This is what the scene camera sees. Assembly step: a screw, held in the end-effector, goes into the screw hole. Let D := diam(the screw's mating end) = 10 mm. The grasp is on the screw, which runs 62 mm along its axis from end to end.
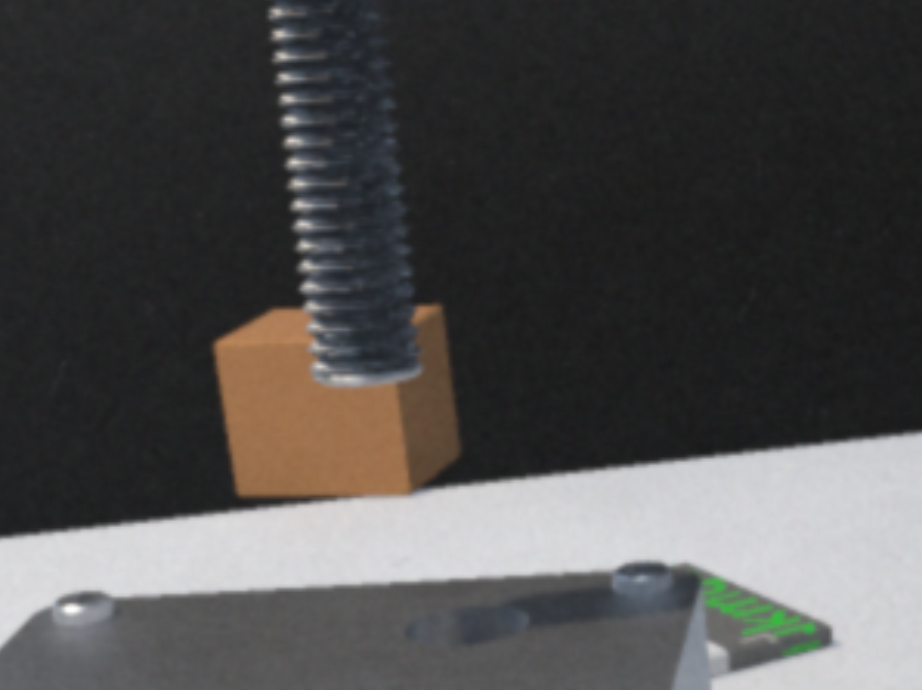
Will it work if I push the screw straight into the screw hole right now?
Not yet. Shift the screw 6 mm right and 2 mm closer to the camera. Then guide it straight in.

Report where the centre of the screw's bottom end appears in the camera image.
(367, 375)

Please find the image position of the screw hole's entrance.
(466, 625)

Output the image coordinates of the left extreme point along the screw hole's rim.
(404, 633)

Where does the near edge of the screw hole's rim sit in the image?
(470, 644)

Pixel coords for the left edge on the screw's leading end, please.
(312, 379)

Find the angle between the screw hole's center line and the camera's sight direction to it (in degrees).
72°

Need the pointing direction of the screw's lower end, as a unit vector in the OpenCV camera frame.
[0.05, 0.92, 0.38]

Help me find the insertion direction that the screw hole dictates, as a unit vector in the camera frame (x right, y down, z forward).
[0.07, 0.91, 0.40]

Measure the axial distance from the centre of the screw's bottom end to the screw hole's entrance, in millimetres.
23 mm

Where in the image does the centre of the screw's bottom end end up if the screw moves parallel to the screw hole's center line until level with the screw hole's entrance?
(401, 627)

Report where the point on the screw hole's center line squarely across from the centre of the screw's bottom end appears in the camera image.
(435, 372)

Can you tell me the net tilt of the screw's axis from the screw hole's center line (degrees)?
2°
